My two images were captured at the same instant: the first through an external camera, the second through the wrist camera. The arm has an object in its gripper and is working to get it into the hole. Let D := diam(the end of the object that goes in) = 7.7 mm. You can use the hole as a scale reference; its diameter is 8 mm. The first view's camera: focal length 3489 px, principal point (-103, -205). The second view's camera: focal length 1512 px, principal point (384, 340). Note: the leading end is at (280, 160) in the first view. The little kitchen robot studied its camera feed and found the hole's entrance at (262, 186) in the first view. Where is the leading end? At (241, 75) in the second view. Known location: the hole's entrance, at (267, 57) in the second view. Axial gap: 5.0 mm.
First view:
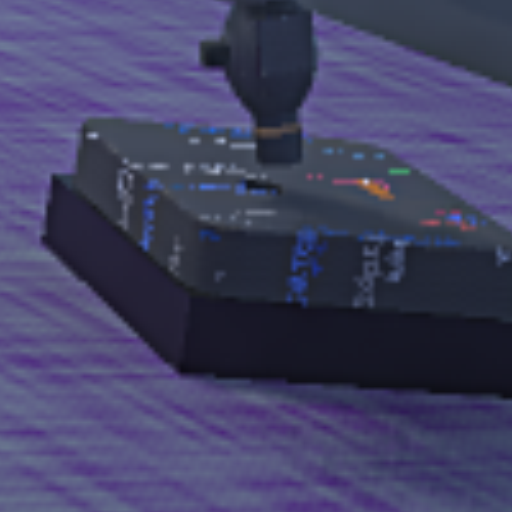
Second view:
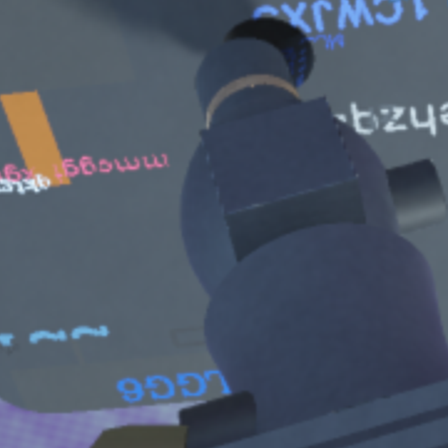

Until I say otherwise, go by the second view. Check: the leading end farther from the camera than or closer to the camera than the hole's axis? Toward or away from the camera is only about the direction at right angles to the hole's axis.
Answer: closer

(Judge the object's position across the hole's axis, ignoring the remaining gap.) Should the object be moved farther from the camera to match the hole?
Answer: Yes

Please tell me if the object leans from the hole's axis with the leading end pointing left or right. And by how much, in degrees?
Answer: left, 15°

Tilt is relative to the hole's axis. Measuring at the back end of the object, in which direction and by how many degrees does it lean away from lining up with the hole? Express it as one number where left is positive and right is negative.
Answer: -15°
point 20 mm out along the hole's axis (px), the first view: (282, 67)
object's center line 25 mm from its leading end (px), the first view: (264, 10)
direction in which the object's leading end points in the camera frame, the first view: [0.12, 0.98, 0.14]
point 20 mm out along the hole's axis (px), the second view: (253, 212)
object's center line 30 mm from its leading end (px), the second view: (327, 331)
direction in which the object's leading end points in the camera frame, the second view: [-0.26, -0.70, 0.66]
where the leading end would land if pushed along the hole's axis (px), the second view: (244, 40)
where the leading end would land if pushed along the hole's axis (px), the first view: (275, 190)
